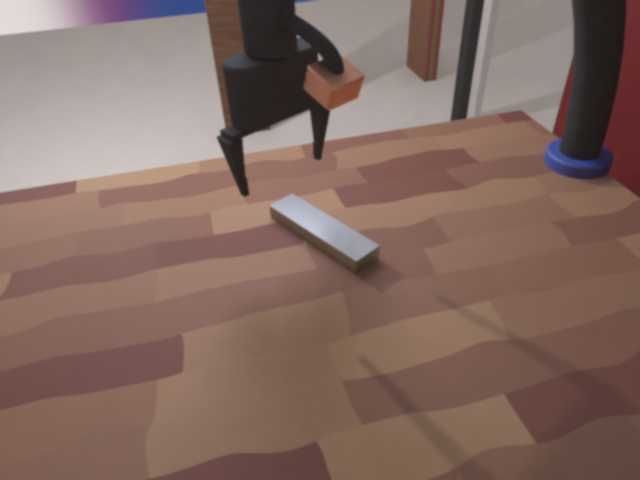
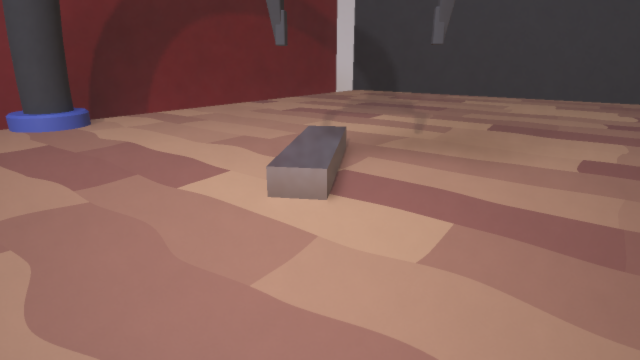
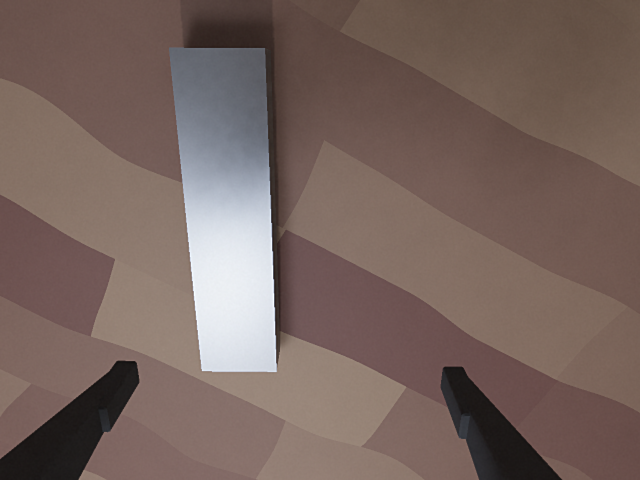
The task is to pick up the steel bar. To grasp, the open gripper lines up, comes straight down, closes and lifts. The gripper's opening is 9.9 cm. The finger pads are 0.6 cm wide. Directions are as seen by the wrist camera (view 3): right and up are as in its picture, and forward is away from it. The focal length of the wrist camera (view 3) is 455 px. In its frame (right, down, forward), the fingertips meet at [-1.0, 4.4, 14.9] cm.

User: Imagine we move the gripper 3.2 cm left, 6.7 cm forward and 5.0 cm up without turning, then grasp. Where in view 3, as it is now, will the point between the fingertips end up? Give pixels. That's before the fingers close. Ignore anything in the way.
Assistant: [231, 226]

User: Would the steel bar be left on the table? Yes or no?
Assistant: No

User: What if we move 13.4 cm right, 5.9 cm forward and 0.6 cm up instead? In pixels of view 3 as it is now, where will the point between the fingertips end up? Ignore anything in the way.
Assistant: [591, 323]

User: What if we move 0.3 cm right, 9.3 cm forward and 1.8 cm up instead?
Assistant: [307, 288]

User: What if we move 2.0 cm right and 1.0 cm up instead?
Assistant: [350, 342]

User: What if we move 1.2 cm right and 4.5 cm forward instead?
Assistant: [324, 343]
